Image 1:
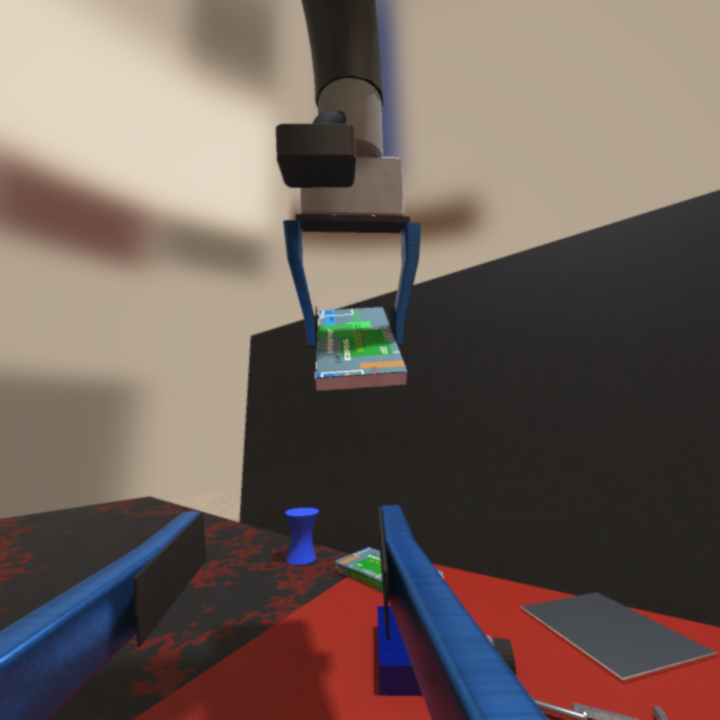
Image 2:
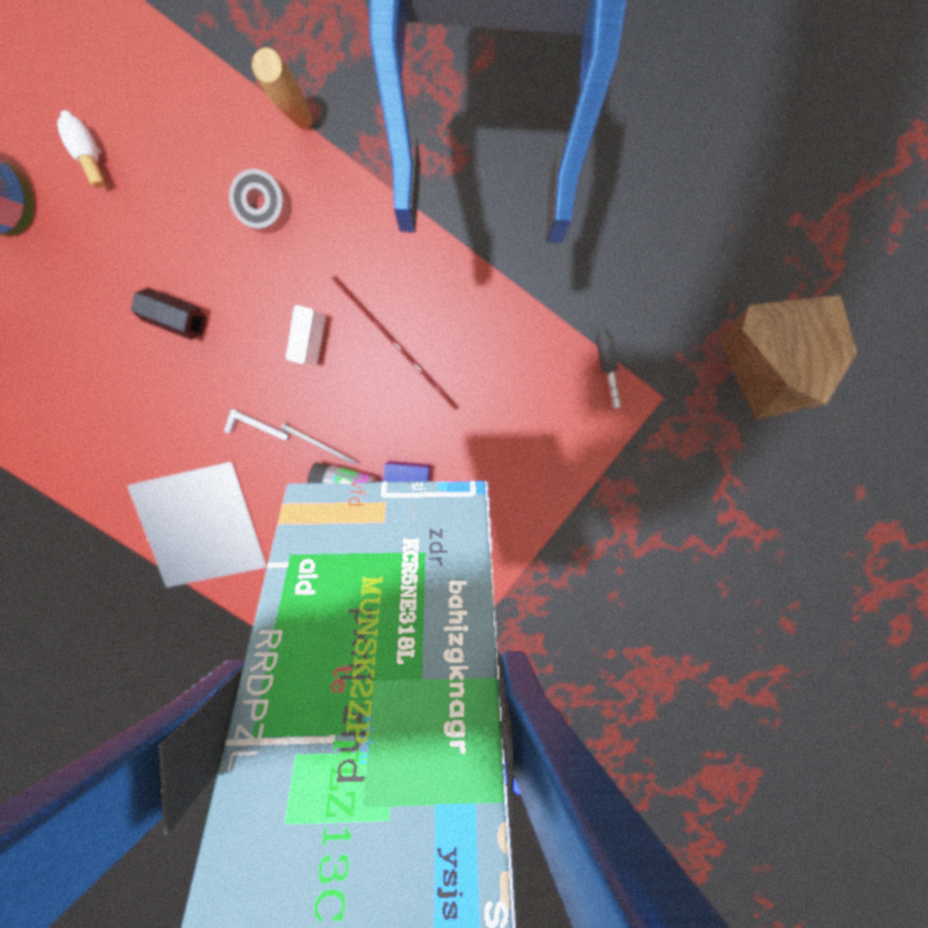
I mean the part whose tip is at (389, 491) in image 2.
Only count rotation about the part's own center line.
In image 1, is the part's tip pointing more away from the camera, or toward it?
Toward

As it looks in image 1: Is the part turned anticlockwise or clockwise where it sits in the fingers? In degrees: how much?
2.9 degrees anticlockwise

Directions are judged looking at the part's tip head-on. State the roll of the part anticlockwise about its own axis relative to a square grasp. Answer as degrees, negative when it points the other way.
2.9

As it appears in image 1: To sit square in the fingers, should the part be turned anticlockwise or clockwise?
Clockwise

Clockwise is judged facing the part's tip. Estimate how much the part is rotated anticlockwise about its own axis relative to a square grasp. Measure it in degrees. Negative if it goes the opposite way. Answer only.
2.9
